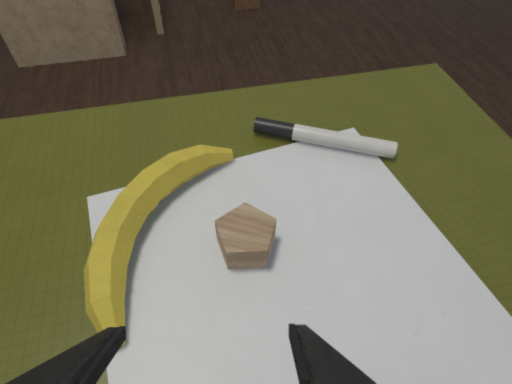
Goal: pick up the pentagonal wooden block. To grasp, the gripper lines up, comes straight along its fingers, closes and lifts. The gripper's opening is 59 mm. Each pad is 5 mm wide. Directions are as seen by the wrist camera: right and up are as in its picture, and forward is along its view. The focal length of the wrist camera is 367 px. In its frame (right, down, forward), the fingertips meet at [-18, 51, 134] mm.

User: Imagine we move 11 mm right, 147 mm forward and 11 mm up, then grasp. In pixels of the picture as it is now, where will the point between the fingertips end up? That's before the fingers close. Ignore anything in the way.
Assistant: [247, 244]

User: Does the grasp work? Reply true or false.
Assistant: true

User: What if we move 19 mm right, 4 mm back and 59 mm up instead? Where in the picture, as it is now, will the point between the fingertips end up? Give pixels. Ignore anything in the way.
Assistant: [259, 169]

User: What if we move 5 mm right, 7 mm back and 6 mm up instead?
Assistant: [219, 321]

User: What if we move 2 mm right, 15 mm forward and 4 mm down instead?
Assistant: [216, 326]

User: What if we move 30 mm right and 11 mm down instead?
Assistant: [289, 360]
